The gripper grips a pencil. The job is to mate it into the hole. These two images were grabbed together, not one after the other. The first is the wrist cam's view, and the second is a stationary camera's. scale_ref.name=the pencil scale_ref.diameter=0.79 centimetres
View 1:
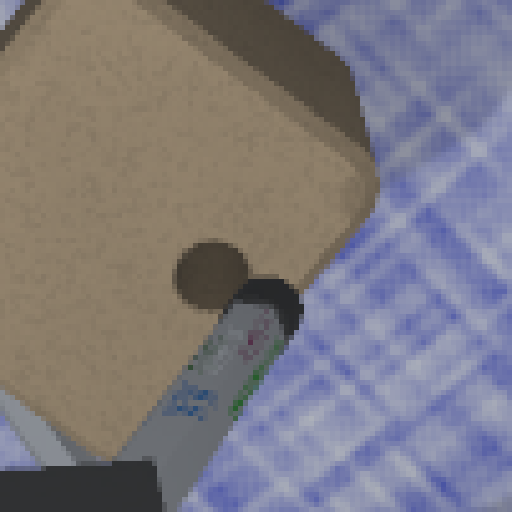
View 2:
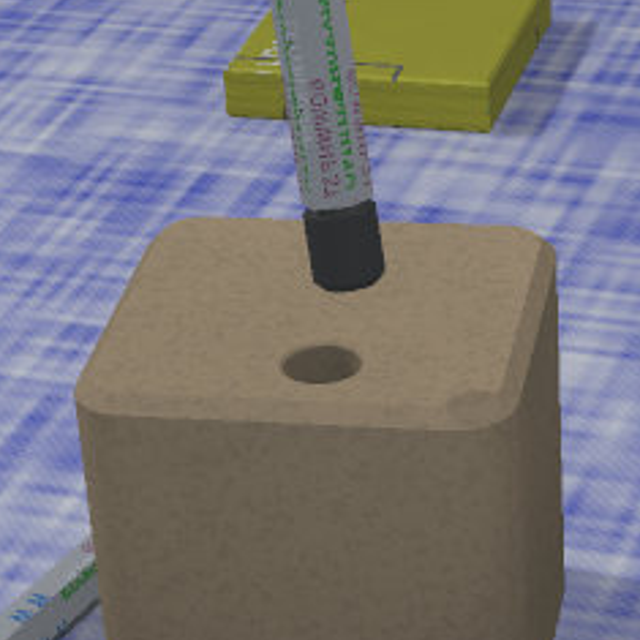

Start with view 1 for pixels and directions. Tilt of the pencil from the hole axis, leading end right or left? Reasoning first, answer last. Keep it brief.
Leading end at (269, 306)
30 mm back along its center line: (200, 406)
If it were straight, that would be at (273, 416)
The difference has a component of 74.0 px left
At about 10.6 px/mm, that's 74.0 / 10.6 = 7.0 mm
Its back end leans asin(7.0 / 30) = 13° that way, so its leading end points right
Answer: Right
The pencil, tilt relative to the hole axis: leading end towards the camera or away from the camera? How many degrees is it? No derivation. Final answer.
Away, 2°
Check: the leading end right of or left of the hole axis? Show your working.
Leading end at (269, 306), hole at (213, 277)
Gap along the axis ≈ 12.5 mm
Pushed straight in, it lands at (268, 268)
Its miss has a component of 55.3 px right
Scale that way ≈ 8.61 px/mm
Offset = 55.3 / 8.61 = 6.4 mm
Answer: Right
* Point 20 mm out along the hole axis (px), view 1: (210, 340)
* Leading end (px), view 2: (350, 284)
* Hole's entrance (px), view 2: (322, 362)
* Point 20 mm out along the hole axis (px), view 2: (310, 201)
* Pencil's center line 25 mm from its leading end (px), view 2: (315, 56)
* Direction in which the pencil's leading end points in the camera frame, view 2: [0.16, 0.94, 0.30]
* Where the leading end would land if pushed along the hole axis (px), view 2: (357, 384)
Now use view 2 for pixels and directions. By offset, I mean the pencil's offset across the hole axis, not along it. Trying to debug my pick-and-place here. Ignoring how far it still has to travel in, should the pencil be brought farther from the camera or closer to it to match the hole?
Farther
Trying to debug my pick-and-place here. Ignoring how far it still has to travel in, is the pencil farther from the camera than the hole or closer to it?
Closer
